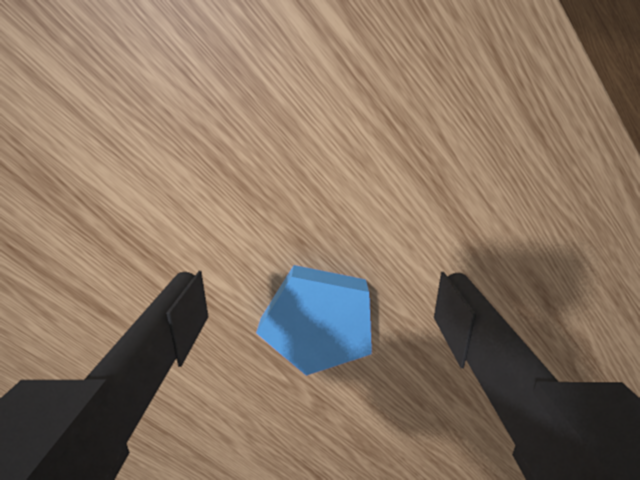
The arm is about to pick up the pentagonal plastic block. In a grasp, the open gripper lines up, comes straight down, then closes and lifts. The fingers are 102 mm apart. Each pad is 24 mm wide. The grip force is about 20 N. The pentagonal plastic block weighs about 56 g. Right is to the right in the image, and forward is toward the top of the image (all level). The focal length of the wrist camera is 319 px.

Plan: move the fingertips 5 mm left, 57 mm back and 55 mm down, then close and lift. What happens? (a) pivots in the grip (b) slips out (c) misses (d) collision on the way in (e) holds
e
